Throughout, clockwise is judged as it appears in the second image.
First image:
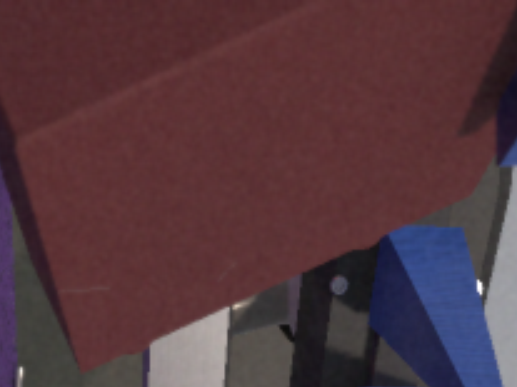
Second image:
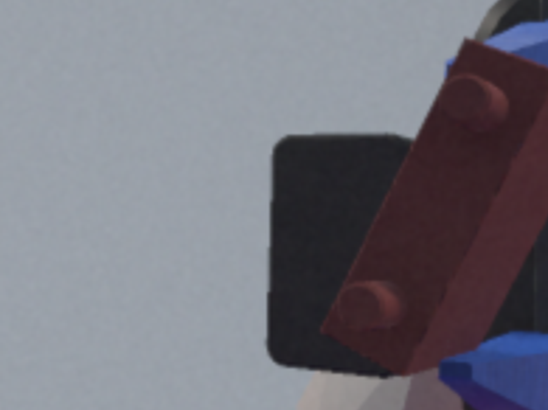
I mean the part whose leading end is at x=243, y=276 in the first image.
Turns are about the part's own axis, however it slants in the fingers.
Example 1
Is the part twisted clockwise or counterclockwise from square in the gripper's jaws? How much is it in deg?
clockwise, 24 degrees

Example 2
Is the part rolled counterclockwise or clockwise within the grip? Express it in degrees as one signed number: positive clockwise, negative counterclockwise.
24
